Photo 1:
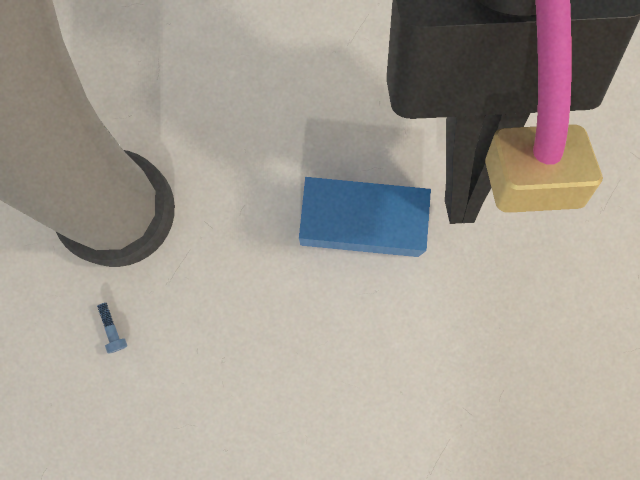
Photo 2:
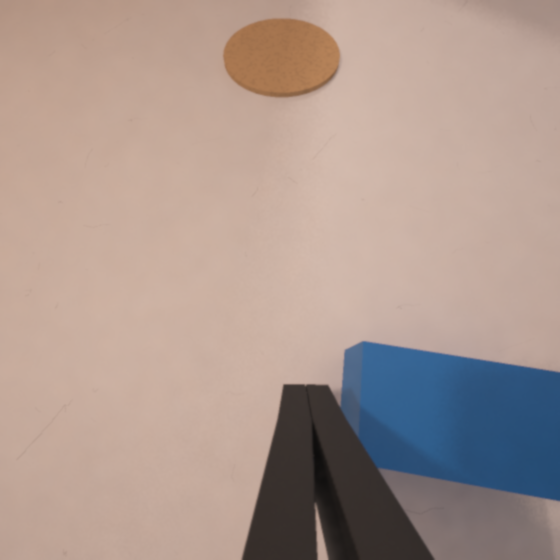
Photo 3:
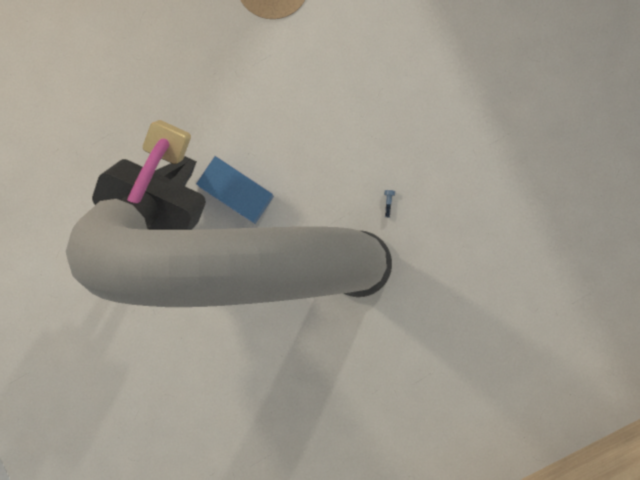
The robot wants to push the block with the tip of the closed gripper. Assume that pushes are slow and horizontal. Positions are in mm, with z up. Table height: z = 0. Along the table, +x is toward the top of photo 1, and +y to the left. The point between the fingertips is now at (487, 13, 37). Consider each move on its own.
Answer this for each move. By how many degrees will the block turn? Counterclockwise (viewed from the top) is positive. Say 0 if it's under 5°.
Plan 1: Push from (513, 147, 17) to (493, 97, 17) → 0
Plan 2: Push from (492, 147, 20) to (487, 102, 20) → 0
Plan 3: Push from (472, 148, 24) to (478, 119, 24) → 0
